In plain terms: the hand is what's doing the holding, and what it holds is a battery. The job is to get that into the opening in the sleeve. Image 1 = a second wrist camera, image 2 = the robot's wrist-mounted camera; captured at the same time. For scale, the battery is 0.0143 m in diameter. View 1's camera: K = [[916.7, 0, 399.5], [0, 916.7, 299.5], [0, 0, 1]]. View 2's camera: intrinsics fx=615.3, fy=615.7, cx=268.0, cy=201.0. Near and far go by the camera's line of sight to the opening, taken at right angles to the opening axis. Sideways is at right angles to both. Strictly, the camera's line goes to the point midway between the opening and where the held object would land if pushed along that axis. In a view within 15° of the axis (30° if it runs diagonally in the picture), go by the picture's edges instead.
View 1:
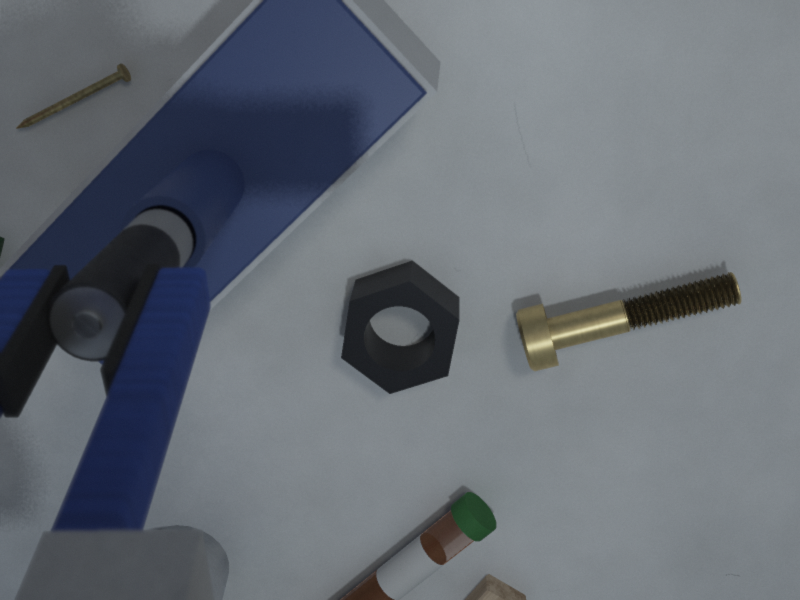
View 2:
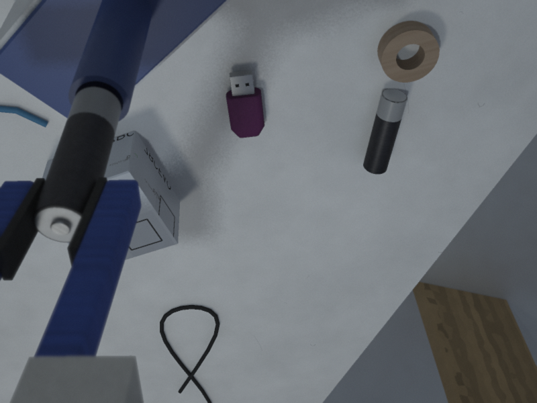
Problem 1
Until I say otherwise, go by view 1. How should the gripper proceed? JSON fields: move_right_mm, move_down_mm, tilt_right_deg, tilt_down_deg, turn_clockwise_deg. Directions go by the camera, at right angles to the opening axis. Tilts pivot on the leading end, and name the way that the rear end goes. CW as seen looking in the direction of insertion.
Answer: {"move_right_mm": 0.0, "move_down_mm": 0.0, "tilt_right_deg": 0, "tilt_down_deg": 0, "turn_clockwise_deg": 0}
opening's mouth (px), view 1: (163, 237)
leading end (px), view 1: (160, 240)
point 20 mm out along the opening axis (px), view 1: (139, 264)
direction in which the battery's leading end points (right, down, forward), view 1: [0.00, -0.34, 0.94]
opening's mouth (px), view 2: (99, 100)
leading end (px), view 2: (97, 105)
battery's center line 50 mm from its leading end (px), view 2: (61, 225)
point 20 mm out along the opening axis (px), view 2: (86, 142)
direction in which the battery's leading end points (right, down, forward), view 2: [-0.01, -0.71, 0.70]
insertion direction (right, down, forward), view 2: [-0.01, -0.72, 0.70]
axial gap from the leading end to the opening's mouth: 2.5 mm
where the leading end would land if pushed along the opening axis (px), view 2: (99, 100)
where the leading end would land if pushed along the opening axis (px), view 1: (163, 237)
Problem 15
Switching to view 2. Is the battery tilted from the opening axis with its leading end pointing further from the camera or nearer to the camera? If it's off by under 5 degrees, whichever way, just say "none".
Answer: none
